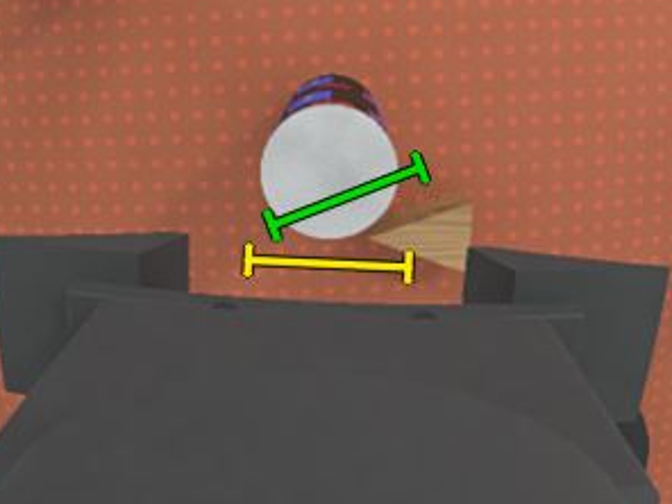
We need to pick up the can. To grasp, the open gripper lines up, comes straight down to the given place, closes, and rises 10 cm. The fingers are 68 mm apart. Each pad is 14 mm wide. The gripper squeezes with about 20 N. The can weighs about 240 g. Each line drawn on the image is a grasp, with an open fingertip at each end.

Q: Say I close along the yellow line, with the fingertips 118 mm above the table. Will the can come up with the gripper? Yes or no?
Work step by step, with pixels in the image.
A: Open fingertips: [248, 260] and [408, 267]
Way in: clear.
Between the pads: nothing. They close 10 mm to the side of it.
Answer: No
